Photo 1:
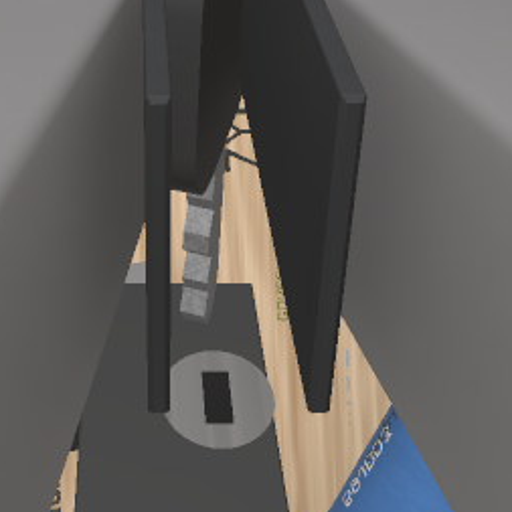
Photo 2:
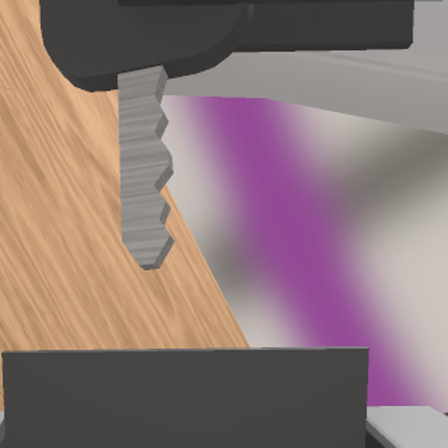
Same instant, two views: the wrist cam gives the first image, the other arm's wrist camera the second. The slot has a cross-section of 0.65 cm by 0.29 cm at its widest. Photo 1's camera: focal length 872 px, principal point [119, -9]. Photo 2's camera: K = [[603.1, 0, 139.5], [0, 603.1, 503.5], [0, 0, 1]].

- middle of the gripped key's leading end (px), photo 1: [198, 314]
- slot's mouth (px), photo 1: [217, 397]
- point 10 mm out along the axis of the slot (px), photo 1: [220, 328]
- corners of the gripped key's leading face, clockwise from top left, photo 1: [188, 305], [211, 311], [207, 324], [184, 318]
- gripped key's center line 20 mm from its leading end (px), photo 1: [206, 152]
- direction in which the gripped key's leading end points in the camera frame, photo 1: [0.00, 0.90, 0.43]
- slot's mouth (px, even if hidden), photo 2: [156, 361]
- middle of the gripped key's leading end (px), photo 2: [149, 267]
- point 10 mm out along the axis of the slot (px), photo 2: [156, 279]
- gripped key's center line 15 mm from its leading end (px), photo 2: [146, 134]
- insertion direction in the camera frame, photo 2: [0.01, 0.99, 0.14]
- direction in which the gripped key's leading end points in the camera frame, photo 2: [0.02, 0.99, 0.12]
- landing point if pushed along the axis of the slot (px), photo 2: [150, 359]
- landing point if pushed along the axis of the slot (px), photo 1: [196, 389]
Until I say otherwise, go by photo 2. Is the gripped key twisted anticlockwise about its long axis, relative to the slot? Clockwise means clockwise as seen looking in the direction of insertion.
no
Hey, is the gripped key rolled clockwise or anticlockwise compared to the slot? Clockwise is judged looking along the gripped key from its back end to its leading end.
clockwise
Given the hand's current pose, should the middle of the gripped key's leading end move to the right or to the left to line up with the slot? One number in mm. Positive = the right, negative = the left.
1
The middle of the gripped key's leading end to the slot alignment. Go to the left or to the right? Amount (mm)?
1 mm right
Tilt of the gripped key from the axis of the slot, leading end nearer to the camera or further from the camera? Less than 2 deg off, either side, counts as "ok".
ok
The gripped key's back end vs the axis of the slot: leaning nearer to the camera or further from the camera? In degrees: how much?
1 deg further
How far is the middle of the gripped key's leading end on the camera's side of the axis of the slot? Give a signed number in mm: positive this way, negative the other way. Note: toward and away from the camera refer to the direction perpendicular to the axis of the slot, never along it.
2
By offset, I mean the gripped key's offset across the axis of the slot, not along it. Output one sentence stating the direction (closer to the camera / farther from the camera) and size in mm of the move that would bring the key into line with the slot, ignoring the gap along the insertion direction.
Move it 2 mm farther from the camera.
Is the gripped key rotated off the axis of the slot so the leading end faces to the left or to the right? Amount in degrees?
0 deg
